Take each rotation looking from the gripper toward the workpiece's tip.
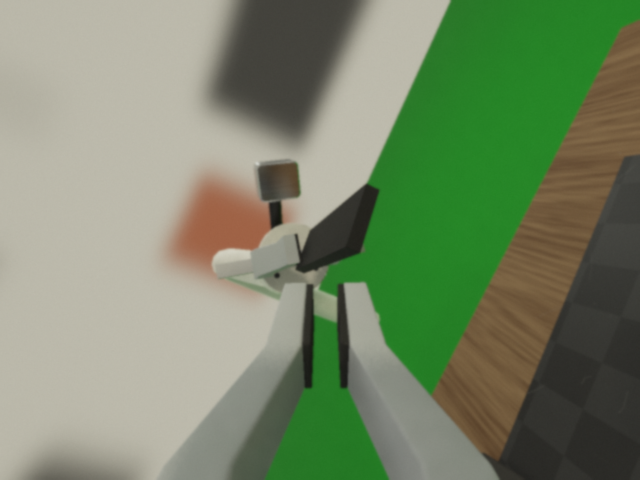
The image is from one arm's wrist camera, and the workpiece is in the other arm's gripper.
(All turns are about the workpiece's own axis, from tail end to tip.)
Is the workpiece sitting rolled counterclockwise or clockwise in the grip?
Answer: counterclockwise
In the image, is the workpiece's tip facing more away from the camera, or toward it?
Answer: toward
